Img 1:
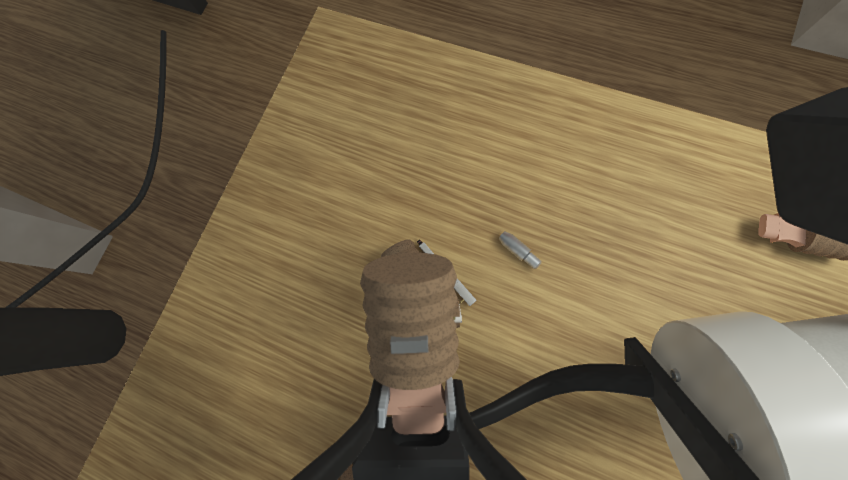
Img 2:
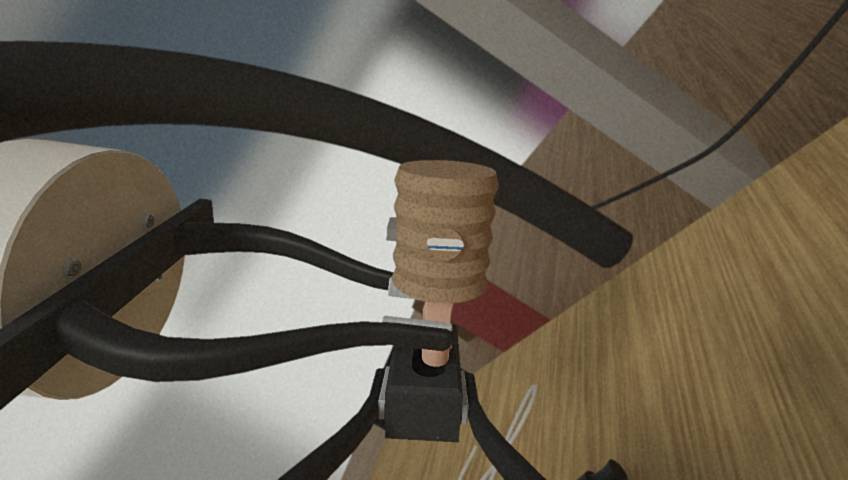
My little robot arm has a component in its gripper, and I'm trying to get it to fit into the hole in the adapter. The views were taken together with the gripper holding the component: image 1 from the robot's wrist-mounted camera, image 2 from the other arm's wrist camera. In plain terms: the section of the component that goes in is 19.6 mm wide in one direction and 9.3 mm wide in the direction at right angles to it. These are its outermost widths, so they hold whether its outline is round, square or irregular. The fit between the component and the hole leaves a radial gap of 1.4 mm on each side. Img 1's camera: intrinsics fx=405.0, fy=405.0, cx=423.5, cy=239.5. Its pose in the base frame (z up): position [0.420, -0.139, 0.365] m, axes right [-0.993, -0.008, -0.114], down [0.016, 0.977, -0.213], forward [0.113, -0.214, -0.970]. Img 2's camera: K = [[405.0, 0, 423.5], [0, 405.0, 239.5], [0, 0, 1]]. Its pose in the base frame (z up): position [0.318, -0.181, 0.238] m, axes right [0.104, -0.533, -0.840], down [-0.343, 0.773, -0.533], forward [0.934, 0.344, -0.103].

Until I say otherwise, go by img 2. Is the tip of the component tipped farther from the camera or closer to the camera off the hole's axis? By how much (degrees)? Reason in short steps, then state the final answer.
If it were straight, the component would be seen about 55° from end-on
It's seen about 55° from end-on
Its tail end leans 55 - 55 = 0°
Final answer: 0°
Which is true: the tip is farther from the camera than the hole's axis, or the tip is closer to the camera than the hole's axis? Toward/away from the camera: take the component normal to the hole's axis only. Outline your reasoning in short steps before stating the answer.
Img 2: tip at (434, 349), hole at (429, 356)
Img 1: tip at (418, 425), hole at (420, 433)
Let g be the gap along the axis, d the offset away from img 2's camera, and s the offset to the right in img 2
s ≈ 1.9 mm
In img 2 it looks 2.3 mm out along the axis: 0.81 g + 0.59 d = 2.3
In img 1 it looks -0.5 mm across the axis (right is positive): -0.99 d + 0.11 s = -0.5
Solving: g = 2.3 mm, d = 0.7 mm
Final answer: farther
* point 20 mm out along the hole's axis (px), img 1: (417, 389)
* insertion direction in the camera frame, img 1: [0.05, 0.95, 0.30]
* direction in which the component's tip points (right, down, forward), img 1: [0.05, 0.95, 0.29]
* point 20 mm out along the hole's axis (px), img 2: (431, 307)
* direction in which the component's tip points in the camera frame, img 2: [-0.05, 0.94, 0.35]
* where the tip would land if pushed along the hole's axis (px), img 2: (434, 355)
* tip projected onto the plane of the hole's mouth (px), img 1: (418, 430)
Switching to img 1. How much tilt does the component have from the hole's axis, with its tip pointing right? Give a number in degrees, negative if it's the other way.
0
